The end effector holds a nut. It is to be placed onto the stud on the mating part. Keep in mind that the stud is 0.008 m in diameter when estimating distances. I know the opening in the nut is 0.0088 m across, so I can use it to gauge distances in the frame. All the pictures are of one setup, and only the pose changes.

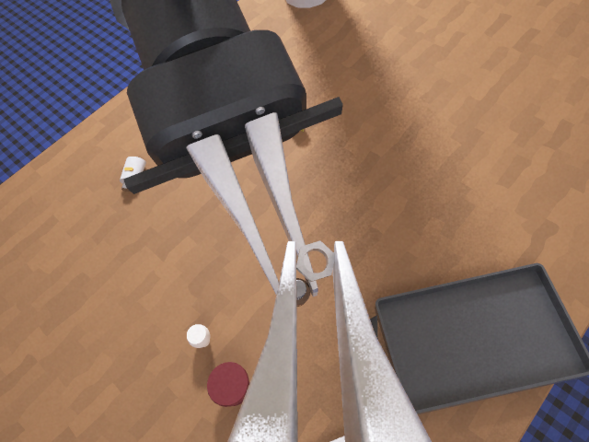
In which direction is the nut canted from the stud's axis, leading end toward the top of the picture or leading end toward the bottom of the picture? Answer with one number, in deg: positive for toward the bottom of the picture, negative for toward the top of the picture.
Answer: -1

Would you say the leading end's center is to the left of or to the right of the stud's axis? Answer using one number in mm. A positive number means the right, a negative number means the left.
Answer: +6

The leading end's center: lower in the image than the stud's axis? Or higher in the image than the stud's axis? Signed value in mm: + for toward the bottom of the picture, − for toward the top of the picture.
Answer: -8

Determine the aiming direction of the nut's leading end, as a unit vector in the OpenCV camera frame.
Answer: [-0.03, 0.18, 0.98]

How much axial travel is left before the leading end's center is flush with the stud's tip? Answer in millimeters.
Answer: Hard to tell from nearly end-on: about 17 to 38 mm. A look from the side would settle it.

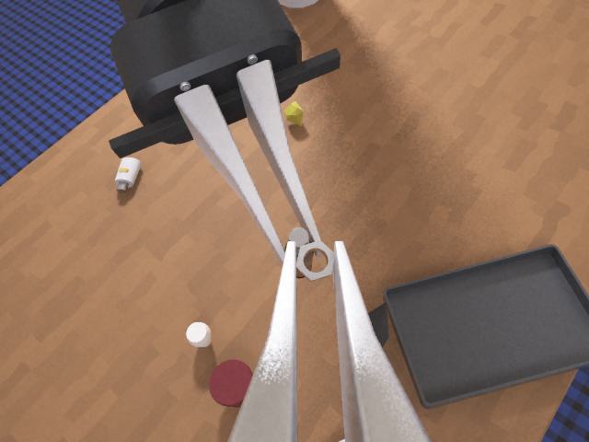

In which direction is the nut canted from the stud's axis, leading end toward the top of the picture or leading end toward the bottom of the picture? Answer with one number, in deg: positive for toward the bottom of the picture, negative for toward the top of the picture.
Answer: -2

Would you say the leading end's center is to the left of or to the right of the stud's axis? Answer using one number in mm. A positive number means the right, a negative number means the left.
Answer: +6

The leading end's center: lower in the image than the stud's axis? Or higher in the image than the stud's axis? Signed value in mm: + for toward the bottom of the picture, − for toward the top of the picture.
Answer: +11

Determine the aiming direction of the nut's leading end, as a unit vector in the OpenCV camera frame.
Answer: [0.00, 0.21, 0.98]

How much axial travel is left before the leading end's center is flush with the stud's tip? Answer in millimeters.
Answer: Hard to tell from nearly end-on: about 0 to 13 mm. A look from the side would settle it.
